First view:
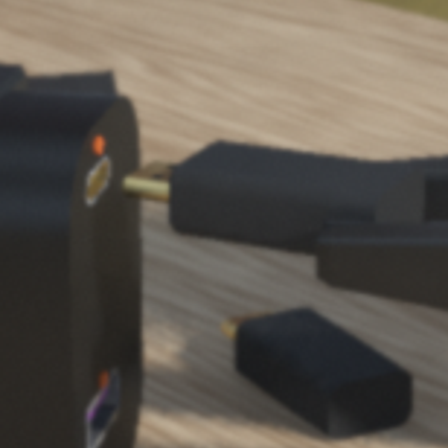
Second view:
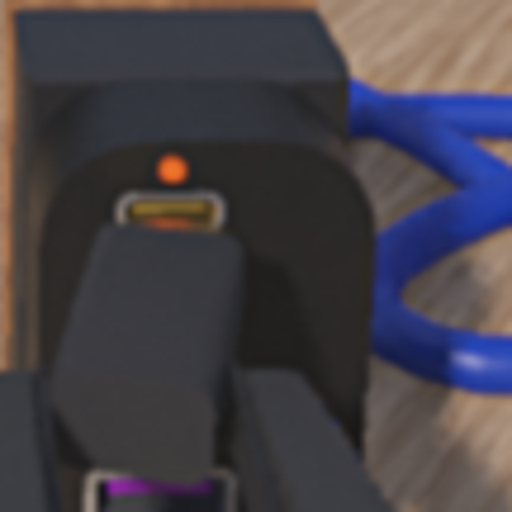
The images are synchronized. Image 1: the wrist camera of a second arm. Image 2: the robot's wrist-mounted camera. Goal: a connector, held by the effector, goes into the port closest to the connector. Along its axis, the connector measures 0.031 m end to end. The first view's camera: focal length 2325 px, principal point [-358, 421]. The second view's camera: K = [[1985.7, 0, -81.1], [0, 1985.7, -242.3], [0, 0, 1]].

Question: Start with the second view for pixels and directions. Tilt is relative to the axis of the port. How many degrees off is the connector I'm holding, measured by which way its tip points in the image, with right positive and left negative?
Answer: 14°

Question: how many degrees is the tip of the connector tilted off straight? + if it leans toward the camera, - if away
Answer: -5°

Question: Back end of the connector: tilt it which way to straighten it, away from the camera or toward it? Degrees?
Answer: Away from the camera, 5°
